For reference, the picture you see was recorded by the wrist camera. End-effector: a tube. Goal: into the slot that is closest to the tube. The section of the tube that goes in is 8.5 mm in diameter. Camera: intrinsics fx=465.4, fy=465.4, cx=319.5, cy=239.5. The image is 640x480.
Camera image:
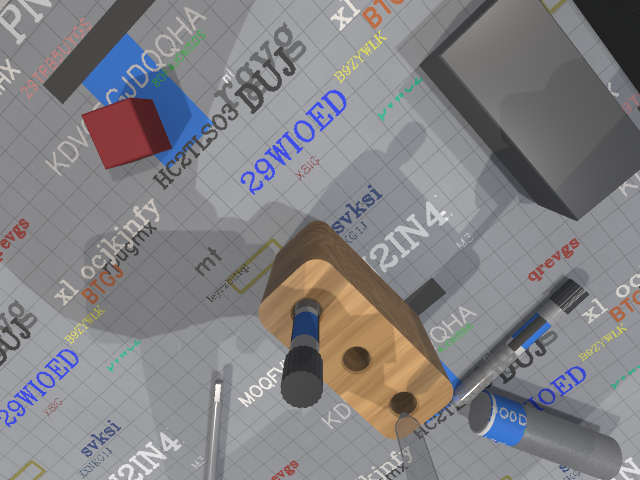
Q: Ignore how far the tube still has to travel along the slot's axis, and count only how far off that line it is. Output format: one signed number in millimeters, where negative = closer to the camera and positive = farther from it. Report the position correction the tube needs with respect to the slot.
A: 0.9
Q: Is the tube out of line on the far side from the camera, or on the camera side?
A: On the camera side, 0.9 mm.
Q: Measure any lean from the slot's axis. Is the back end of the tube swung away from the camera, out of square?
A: No
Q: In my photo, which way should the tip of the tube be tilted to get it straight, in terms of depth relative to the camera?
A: Toward the camera
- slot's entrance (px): (404, 404)
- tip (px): (403, 414)
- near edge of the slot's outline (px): (400, 393)
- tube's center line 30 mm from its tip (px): (421, 474)
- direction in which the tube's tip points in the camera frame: [0.01, -0.20, 0.98]
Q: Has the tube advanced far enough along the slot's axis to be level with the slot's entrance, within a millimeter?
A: no
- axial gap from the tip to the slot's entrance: 6.6 mm
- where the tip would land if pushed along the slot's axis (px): (400, 403)
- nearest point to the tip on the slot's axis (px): (407, 416)
